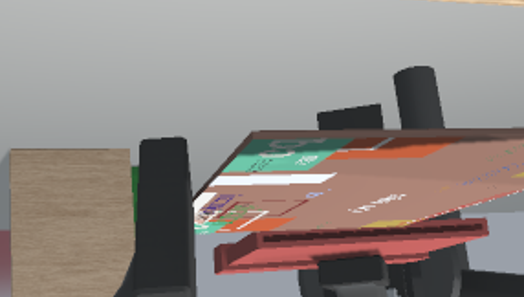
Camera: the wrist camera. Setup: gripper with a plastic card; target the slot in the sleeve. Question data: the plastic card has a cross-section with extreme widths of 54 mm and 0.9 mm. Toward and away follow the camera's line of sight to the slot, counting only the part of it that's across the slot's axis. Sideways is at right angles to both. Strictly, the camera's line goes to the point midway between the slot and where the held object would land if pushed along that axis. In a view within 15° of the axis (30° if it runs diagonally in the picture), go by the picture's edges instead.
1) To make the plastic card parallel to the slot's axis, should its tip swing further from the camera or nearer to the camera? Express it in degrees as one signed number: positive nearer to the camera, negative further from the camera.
0.9
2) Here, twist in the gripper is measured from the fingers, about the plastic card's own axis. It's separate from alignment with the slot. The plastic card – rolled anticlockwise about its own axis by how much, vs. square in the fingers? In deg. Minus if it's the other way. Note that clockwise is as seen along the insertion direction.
-0.7
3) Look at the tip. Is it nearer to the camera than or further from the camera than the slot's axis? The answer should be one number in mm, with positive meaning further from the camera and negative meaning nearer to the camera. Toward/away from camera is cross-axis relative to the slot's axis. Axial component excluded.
-22
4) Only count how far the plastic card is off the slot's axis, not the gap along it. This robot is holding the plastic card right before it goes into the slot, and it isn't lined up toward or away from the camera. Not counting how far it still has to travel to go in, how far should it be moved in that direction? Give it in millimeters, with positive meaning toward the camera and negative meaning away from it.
-22 mm
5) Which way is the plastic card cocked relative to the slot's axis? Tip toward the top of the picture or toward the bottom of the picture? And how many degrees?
Up, 1.5°
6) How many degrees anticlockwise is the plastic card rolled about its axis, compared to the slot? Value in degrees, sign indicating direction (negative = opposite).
-1.0
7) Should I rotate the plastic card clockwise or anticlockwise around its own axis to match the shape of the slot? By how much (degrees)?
Anticlockwise, 1.0°
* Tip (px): [285, 228]
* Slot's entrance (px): [376, 232]
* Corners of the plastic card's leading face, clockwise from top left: [169, 230], [395, 222], [396, 226], [169, 234]
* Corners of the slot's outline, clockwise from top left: [265, 235], [479, 223], [480, 230], [266, 242]
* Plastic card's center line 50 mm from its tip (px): [372, 189]
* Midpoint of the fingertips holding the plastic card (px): [376, 162]
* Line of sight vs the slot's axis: 24.0°
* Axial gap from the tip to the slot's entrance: 8 mm
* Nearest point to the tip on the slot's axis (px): [389, 227]
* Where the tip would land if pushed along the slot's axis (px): [276, 233]
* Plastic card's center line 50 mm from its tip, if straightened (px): [373, 179]
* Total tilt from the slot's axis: 1.7°
